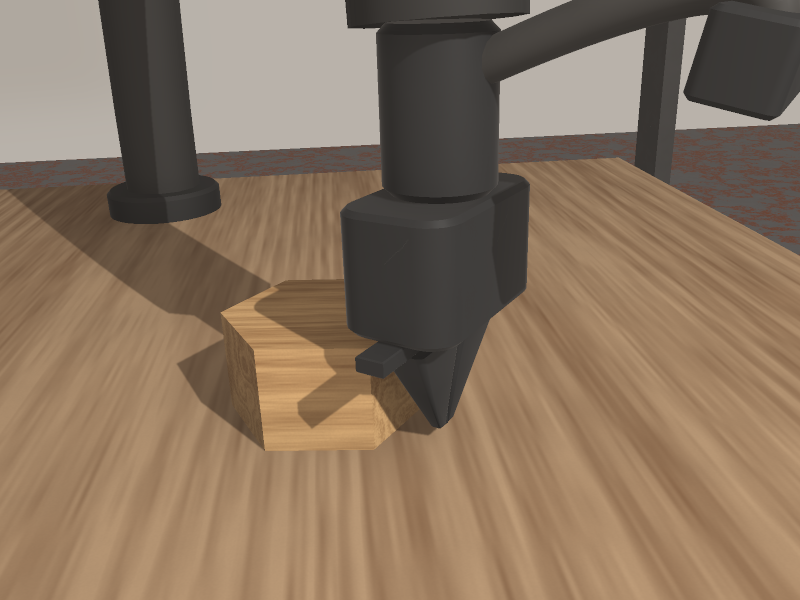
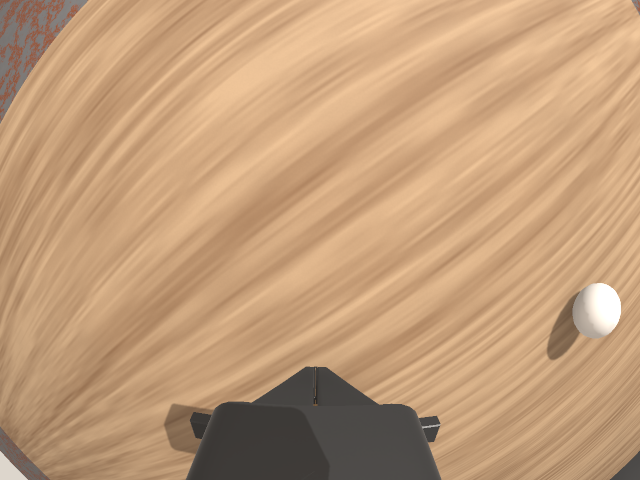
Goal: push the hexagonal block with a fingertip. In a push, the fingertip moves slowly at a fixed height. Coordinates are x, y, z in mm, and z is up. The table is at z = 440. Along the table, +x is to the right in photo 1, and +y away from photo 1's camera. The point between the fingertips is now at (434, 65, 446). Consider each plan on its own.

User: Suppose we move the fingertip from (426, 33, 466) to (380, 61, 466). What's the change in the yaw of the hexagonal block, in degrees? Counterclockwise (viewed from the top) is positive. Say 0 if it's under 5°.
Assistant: -19

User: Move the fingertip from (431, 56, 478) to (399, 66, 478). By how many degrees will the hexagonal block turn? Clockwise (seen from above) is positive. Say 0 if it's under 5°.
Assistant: 9

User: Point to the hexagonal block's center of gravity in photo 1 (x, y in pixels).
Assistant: (326, 358)
